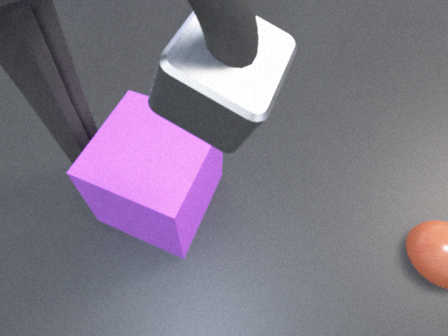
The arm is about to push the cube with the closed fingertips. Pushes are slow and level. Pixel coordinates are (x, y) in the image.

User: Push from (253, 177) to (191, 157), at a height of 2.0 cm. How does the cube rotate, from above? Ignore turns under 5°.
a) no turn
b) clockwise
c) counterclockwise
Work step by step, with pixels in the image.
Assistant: In the image, it goes mostly left.
The center of mass is at (156, 174). Projected to the push's height, it's at (157, 180).
The push's line passes above the center of mass.
Pushing left, above the center of mass, turns it counterclockwise.
Answer: c
